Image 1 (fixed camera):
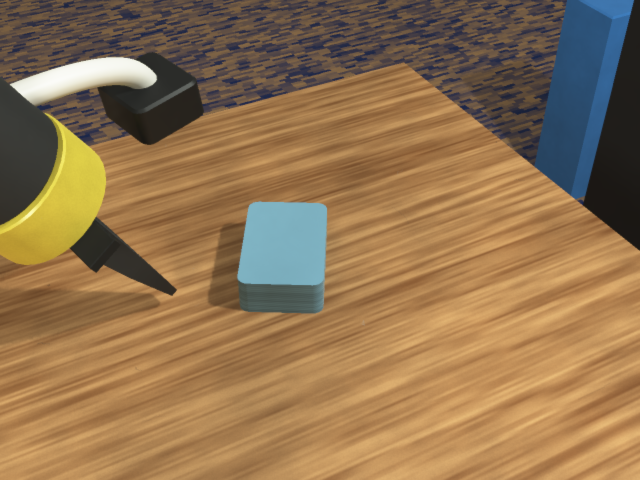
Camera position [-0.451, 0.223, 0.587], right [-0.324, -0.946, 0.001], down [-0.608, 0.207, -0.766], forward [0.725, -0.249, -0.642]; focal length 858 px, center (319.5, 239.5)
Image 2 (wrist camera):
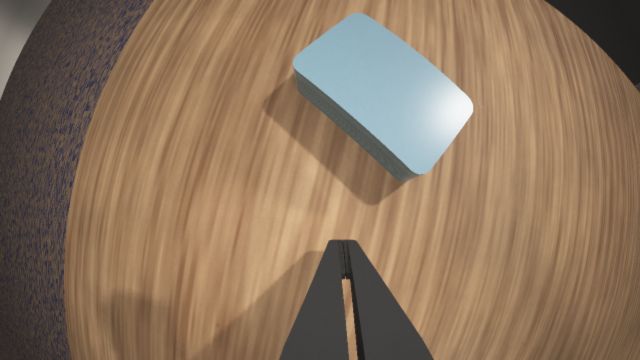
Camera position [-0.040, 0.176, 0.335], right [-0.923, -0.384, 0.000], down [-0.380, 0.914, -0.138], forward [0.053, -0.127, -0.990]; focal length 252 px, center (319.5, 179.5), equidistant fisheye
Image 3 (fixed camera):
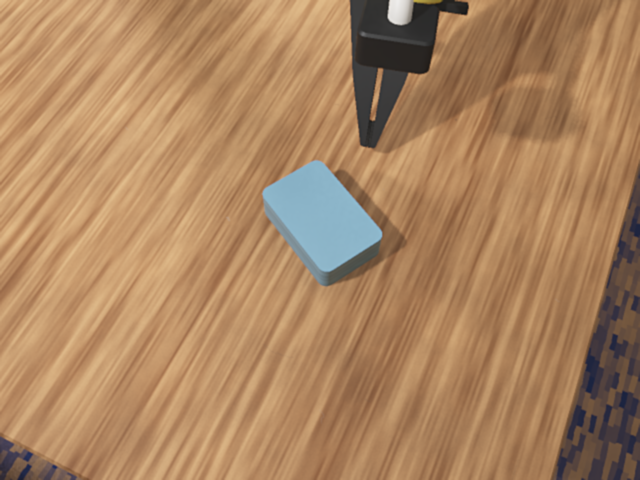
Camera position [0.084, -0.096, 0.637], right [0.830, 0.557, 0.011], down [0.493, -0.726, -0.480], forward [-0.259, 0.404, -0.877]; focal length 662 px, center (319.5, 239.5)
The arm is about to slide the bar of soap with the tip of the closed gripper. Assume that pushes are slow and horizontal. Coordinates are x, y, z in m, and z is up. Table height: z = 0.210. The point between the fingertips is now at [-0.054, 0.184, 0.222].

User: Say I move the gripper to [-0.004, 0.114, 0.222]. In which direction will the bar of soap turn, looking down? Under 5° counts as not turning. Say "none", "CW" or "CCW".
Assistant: CW
